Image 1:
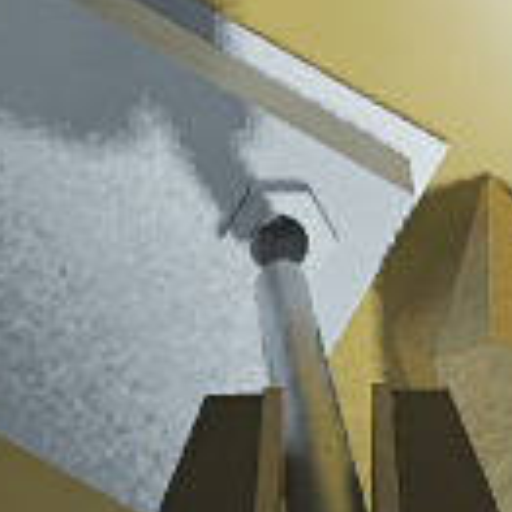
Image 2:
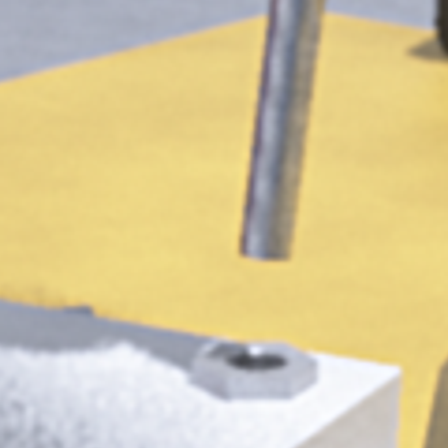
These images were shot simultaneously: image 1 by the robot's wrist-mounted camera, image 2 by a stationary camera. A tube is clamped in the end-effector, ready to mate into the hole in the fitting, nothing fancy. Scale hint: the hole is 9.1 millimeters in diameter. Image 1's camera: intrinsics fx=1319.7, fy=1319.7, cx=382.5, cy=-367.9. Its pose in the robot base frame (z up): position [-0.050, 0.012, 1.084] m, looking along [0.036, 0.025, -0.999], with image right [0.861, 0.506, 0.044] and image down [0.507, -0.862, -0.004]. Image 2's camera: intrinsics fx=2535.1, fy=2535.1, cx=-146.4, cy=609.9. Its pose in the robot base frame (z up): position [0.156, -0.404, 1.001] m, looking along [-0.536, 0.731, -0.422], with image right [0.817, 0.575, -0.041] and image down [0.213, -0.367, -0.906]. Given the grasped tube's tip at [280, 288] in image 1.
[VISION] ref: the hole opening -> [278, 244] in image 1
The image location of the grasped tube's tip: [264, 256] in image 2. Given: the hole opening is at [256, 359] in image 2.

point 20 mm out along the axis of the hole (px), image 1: [273, 307]
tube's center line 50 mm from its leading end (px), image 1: [314, 450]
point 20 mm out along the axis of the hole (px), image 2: [259, 231]
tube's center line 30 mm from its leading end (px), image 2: [291, 50]
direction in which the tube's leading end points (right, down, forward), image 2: [-0.08, 0.95, 0.32]
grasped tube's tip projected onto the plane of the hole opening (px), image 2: [261, 358]
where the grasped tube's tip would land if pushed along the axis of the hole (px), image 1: [283, 239]
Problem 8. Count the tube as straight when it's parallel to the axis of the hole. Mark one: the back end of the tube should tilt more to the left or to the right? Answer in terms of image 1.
left
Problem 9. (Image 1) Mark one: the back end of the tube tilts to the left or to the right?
right
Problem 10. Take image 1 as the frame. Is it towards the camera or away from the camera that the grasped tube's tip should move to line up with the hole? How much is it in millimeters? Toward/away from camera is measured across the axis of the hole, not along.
away, 0.9 mm
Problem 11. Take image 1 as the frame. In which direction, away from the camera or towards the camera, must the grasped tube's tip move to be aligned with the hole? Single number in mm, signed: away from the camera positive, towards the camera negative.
0.9
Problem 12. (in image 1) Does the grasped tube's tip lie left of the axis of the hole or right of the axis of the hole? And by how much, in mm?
right, 0.8 mm
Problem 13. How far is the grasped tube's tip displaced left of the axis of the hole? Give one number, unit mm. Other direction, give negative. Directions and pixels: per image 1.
-0.8
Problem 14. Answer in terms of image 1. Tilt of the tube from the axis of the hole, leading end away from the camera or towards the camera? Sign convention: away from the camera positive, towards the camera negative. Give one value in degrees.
7
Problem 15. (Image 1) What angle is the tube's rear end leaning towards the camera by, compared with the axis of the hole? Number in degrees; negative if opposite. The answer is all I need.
7
